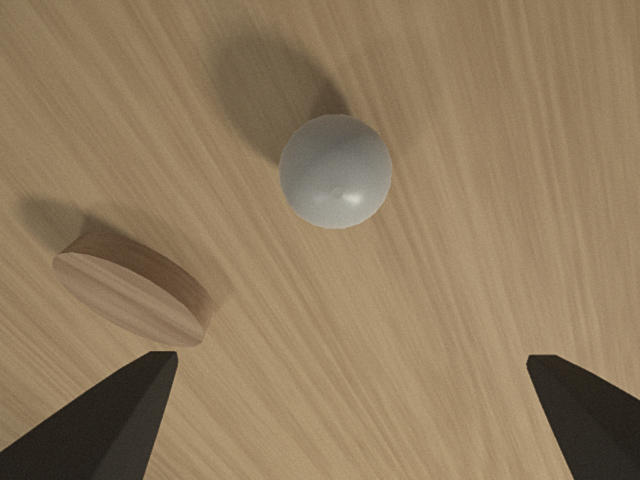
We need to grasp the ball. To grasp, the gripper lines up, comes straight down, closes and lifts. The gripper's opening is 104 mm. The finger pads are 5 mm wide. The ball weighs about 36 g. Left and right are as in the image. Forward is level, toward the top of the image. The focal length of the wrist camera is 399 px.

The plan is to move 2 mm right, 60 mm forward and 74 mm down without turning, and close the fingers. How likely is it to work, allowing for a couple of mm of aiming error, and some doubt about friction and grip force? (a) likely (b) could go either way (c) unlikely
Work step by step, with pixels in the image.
Open fingertips: [218, 105] and [483, 107]
Their height above the table: 28 mm
Way in: clear.
Between the pads: nothing. They close 2 mm to the side of it.
Answer: c

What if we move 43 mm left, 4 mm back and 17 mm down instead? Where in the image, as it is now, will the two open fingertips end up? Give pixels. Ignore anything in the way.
[68, 326] and [373, 329]

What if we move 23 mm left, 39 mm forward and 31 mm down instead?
[117, 194] and [442, 197]

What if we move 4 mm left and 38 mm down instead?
[198, 283] and [470, 285]
